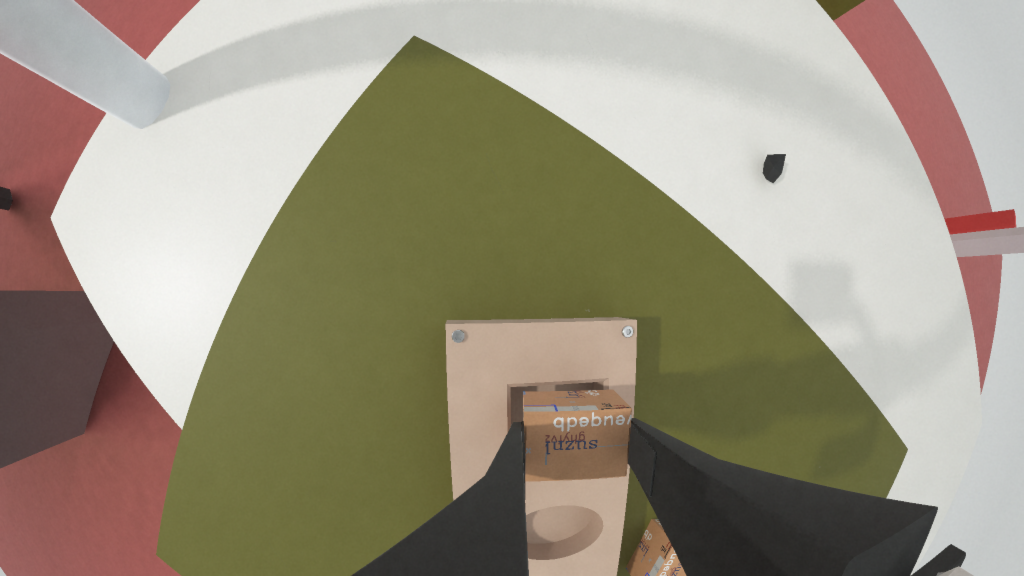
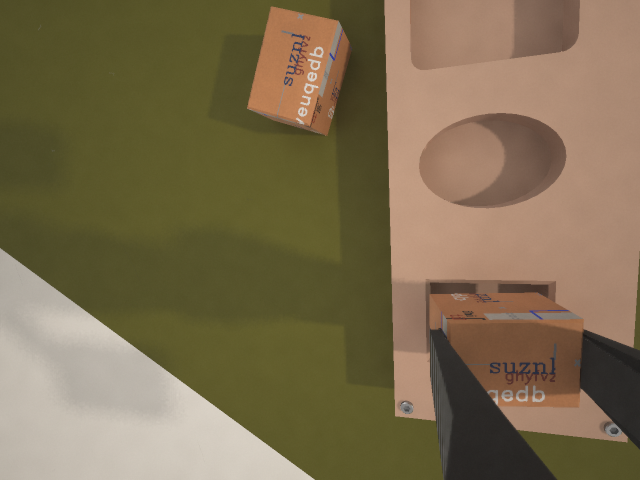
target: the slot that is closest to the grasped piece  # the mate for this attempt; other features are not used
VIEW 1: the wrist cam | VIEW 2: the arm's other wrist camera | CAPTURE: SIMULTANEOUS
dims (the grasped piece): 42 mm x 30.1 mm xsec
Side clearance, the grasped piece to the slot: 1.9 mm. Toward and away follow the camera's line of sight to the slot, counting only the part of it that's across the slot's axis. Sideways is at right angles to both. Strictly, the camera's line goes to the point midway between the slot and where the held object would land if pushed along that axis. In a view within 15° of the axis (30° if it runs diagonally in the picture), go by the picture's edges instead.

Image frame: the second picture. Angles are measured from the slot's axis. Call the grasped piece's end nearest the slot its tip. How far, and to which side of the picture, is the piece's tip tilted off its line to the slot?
8° to the left
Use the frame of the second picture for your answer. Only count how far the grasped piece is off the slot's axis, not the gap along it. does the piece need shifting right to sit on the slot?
yes
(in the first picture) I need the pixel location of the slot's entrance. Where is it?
(559, 419)
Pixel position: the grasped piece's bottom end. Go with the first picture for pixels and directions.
(567, 421)
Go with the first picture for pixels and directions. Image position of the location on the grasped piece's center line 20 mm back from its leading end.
(573, 436)
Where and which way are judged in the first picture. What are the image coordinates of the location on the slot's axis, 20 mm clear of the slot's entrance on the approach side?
(571, 433)
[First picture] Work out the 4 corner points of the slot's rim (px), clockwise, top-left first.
(511, 388), (605, 382), (602, 446), (511, 455)
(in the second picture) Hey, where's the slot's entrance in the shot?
(487, 323)
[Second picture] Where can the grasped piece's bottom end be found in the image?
(481, 328)
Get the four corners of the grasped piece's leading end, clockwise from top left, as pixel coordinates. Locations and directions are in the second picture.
(431, 295), (534, 294), (532, 361), (431, 360)
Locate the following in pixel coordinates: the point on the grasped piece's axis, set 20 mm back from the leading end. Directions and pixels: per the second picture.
(499, 348)
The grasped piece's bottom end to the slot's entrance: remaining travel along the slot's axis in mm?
4 mm
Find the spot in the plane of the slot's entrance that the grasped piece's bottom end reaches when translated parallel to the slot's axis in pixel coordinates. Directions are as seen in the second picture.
(480, 324)
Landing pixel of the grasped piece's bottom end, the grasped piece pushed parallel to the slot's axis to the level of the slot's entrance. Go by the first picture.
(565, 418)
